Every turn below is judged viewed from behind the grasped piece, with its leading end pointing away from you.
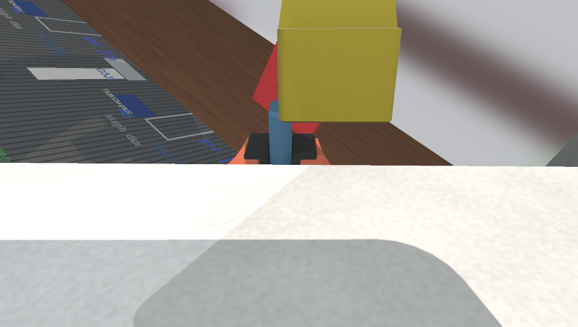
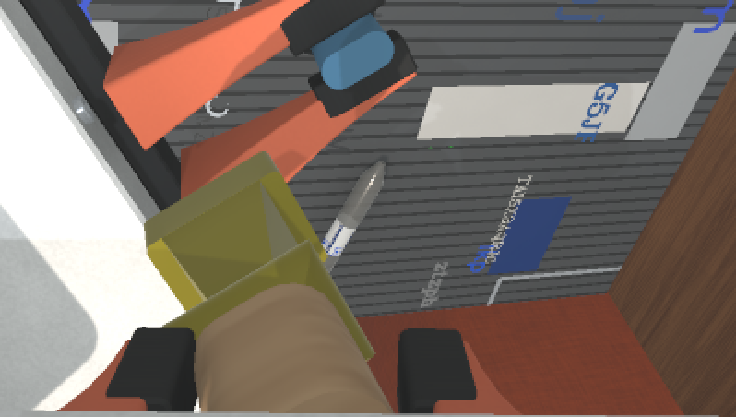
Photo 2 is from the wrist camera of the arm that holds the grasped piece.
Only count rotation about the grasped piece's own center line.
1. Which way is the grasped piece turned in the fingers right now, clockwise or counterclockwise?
Counterclockwise

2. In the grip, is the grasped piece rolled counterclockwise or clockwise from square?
Counterclockwise
